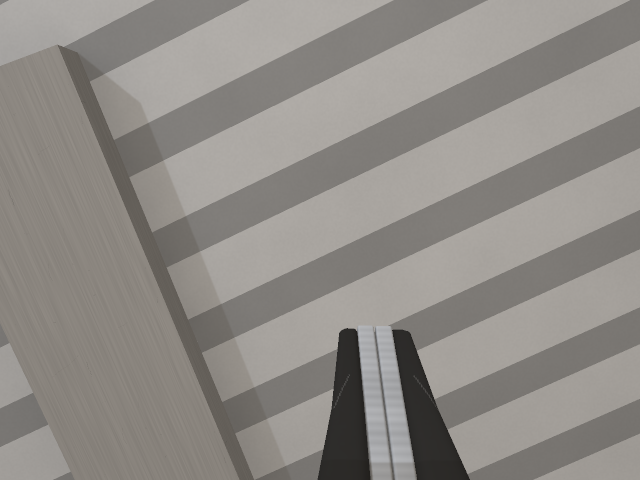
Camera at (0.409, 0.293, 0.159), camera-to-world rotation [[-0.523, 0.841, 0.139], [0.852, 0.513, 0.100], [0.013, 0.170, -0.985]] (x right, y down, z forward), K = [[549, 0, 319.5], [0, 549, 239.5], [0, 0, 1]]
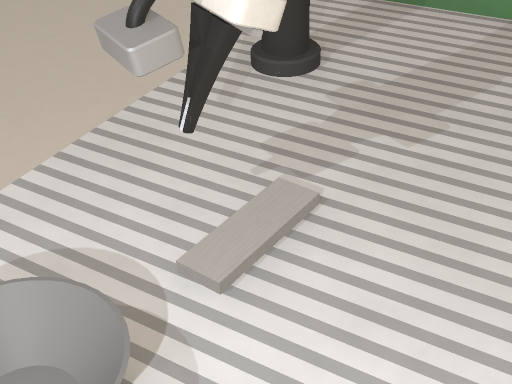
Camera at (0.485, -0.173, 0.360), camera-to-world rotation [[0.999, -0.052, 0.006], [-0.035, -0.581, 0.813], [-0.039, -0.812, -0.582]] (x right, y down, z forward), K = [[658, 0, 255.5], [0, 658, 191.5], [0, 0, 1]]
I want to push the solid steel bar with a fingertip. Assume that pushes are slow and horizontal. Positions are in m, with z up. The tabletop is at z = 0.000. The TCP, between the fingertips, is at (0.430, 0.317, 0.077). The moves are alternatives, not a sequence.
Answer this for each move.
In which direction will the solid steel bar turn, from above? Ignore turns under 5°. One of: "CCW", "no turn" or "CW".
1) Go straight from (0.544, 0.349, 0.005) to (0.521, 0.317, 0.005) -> no turn
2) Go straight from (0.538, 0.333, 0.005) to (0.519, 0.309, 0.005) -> no turn
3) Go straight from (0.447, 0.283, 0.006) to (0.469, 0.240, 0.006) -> CCW
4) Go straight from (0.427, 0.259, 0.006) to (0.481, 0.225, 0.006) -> CCW
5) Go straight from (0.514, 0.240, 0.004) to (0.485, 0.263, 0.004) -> no turn
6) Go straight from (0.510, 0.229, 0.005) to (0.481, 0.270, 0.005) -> no turn
